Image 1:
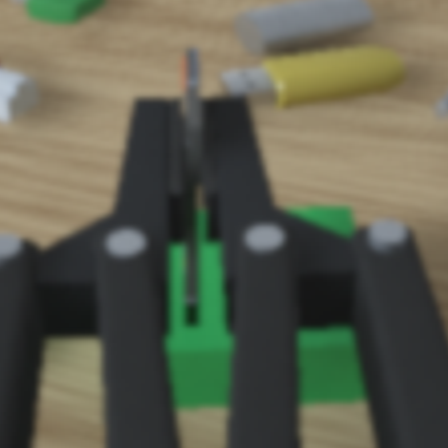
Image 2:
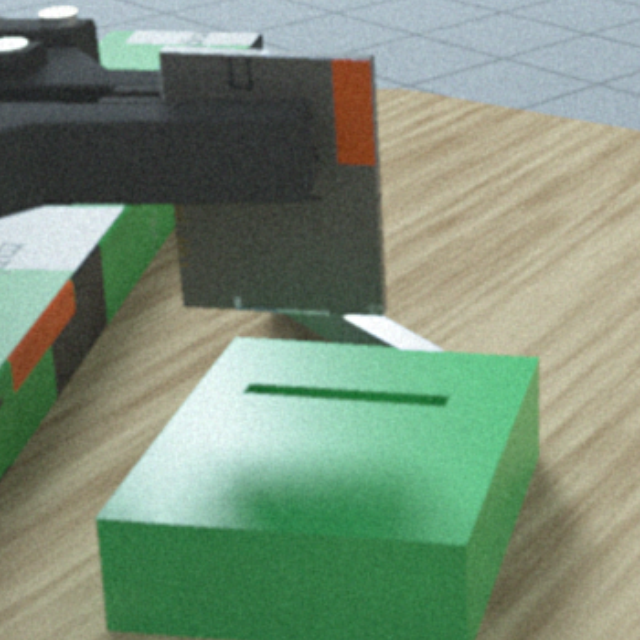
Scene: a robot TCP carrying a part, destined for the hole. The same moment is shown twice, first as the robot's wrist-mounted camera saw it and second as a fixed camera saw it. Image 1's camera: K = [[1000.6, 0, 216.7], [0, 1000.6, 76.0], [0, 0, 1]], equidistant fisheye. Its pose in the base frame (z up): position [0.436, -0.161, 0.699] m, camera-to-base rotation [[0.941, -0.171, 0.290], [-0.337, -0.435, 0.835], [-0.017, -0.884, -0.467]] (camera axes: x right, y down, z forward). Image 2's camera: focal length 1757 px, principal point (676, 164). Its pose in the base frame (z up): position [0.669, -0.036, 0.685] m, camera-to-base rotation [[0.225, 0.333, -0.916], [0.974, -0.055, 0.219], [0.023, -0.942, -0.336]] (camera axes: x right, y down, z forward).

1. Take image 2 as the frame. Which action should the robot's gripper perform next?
Swing the part's top 3° away from the camera, pivoting on its bottom. Move the part 6.6 mm right and 2.1 mm towards the camera. Then guide it straight in.
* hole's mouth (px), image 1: (191, 279)
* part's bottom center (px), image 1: (189, 255)
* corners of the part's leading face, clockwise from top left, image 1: (182, 213), (194, 213), (197, 303), (184, 303)
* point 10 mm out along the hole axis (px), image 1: (189, 234)
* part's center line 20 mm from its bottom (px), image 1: (191, 152)
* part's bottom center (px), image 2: (285, 309)
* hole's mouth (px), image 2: (346, 394)
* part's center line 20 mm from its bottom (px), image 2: (273, 152)
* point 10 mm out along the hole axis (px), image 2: (342, 318)
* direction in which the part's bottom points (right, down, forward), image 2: [-0.02, 0.93, 0.38]
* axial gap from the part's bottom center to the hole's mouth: 10.8 mm
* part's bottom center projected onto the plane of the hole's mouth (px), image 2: (290, 391)
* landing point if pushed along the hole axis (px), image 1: (191, 305)
